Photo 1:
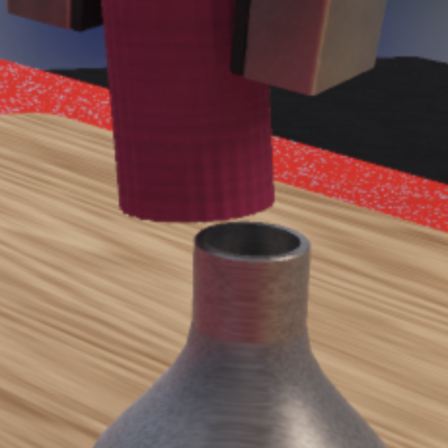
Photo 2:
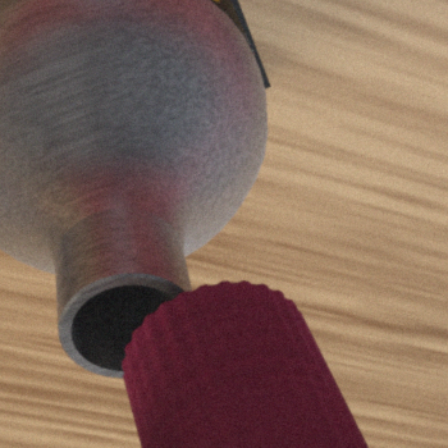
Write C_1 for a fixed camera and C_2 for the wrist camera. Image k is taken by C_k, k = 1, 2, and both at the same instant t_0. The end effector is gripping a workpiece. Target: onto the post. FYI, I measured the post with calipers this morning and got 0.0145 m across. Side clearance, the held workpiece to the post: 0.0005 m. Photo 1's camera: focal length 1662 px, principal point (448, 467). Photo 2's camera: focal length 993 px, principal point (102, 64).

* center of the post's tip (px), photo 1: (252, 239)
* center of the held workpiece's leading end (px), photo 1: (197, 203)
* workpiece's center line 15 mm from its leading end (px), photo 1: (189, 83)
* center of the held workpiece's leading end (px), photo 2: (214, 352)
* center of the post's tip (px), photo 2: (128, 329)
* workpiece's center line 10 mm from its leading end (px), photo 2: (244, 432)
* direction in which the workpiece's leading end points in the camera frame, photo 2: [-0.18, -0.50, 0.85]
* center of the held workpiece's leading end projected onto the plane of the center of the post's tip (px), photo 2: (210, 334)
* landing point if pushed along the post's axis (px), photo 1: (197, 223)

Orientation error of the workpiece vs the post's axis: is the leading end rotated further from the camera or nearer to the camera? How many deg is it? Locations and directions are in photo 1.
4.2° nearer

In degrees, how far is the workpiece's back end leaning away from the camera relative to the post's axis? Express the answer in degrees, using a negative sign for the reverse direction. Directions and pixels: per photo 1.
4.2

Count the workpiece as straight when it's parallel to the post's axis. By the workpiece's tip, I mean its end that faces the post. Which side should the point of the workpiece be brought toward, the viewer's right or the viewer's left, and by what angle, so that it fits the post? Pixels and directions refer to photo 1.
The viewer's left, 5.1°

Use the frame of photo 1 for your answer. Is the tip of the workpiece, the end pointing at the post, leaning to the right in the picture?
Yes

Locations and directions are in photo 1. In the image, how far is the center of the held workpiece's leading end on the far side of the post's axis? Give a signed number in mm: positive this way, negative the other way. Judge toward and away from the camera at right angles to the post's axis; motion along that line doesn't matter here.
5

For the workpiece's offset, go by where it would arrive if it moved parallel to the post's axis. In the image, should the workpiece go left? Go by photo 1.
No

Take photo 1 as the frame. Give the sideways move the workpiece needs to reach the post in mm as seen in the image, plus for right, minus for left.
+7 mm

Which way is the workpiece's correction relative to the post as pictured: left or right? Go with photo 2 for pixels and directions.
Left
